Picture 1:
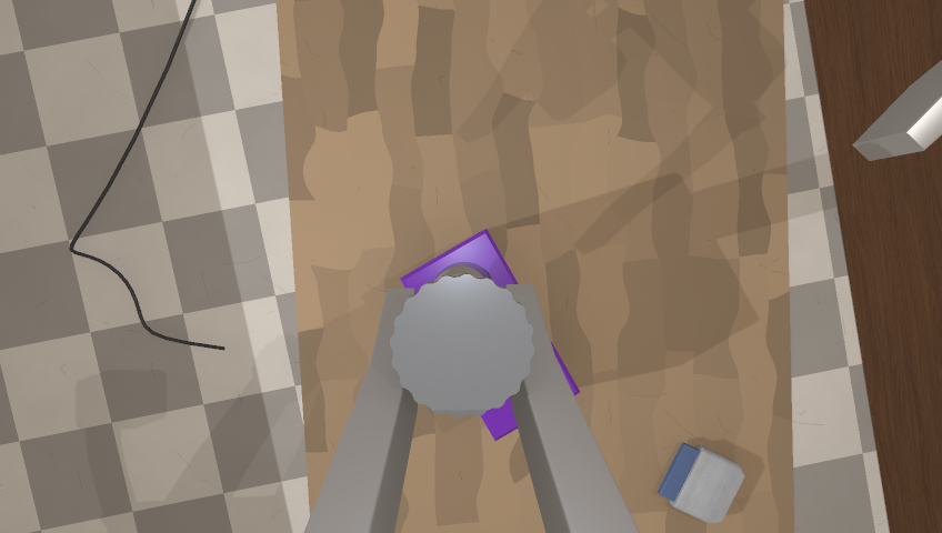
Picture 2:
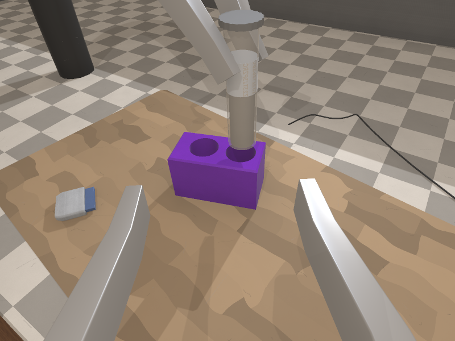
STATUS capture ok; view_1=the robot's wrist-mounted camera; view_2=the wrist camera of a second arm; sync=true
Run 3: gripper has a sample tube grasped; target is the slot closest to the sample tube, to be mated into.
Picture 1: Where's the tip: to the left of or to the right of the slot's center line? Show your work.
Tip at (460,295), slot at (464,293)
Gap along the axis ≈ 12.0 mm
Pushed straight in, it lands at (460,293)
Its miss has a component of 3.7 px left
Scale that way ≈ 2.06 px/mm
Offset = 3.7 / 2.06 = 1.8 mm
Answer: Left
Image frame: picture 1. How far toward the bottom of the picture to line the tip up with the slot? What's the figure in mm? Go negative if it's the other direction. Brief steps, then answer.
Tip at (460,295), slot at (464,293)
Gap along the axis ≈ 12.0 mm
Pushed straight in, it lands at (460,293)
Its miss has a component of 0.8 px toward the top of the picture
Scale that way ≈ 2.06 px/mm
Offset = 0.8 / 2.06 = 0.4 mm
Answer: 0.4
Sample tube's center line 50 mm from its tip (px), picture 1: (461,309)
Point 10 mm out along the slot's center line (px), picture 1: (464,296)
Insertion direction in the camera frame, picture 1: [-0.02, -0.05, 1.00]
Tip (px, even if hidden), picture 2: (242,142)
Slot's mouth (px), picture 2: (240,152)
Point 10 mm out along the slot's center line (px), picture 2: (240,144)
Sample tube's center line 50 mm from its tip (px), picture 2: (241,98)
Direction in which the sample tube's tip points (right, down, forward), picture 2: [0.04, 0.73, 0.68]
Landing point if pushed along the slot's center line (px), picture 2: (242,151)
